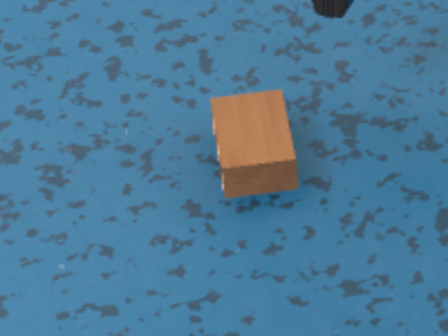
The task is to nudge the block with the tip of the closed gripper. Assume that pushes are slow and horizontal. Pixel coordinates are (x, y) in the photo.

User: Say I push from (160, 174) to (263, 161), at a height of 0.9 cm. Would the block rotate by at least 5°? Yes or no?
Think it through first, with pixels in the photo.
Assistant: In the photo, it goes mostly right.
The center of mass is at (253, 143). Projected to the push's height, it's at (253, 137).
The push's line passes below the center of mass.
Pushing right, below the center of mass, turns it counterclockwise.
Answer: Yes
